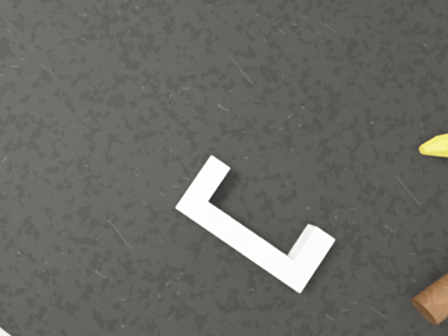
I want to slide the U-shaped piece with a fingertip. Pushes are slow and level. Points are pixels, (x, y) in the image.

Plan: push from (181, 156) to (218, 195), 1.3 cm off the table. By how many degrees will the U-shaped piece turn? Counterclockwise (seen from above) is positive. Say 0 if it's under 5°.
0
